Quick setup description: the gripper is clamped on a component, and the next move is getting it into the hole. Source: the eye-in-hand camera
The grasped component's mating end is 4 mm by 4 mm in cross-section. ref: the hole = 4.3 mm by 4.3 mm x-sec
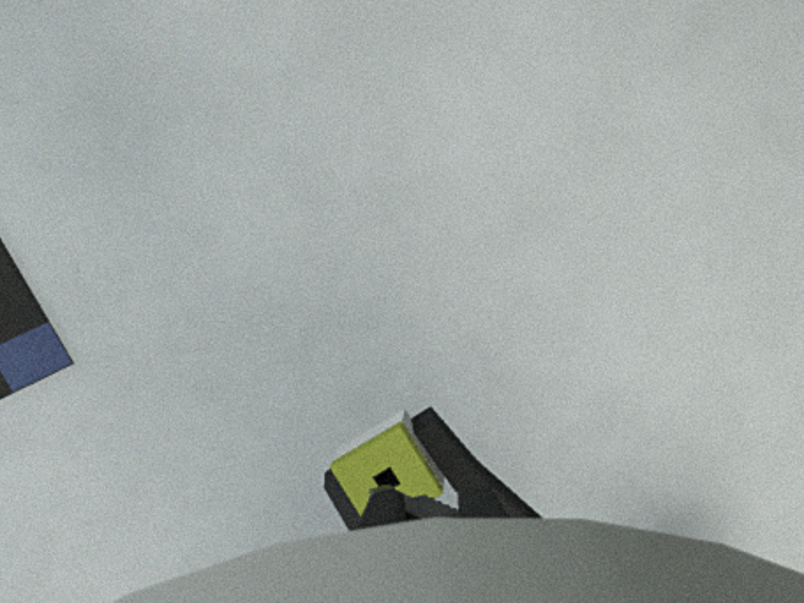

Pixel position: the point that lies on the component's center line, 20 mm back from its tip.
(399, 506)
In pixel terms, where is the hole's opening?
(386, 480)
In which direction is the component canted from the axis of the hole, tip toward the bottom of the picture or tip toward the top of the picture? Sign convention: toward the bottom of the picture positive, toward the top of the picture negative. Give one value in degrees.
7
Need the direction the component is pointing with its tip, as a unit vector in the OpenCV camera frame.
[-0.33, -0.01, 0.94]
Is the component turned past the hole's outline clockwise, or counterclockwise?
clockwise
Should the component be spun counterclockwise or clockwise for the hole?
Counterclockwise
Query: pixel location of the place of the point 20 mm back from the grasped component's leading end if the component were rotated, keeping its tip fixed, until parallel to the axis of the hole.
(373, 521)
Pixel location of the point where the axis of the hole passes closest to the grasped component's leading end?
(380, 501)
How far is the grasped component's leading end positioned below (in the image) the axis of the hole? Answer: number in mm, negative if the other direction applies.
-1
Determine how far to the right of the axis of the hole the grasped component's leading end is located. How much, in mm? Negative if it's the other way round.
0
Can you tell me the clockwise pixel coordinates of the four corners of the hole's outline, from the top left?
(373, 477), (389, 467), (400, 483), (383, 493)
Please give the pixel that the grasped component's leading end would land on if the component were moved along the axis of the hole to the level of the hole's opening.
(385, 476)
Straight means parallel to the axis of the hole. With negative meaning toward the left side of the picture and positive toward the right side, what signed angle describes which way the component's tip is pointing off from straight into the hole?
-14°
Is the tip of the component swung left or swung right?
It's swung left.
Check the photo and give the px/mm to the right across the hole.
4.6
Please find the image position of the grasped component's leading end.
(380, 496)
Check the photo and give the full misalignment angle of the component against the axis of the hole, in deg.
16°
